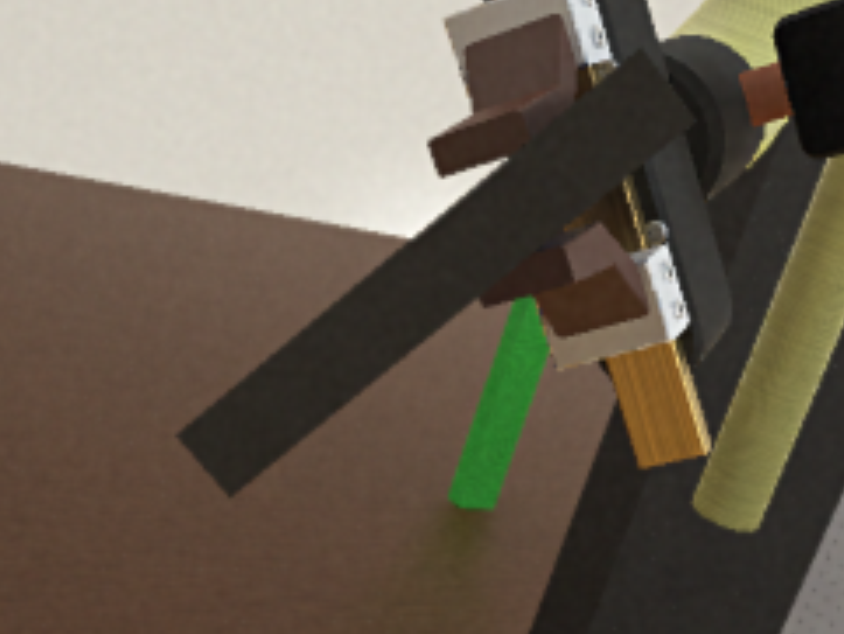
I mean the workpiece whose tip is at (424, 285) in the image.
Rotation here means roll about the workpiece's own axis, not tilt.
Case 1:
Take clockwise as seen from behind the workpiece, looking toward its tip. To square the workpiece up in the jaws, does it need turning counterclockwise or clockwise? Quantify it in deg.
counterclockwise, 21°
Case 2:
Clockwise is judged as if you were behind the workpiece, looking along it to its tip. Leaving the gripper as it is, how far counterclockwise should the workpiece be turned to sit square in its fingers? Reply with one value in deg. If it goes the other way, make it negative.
21
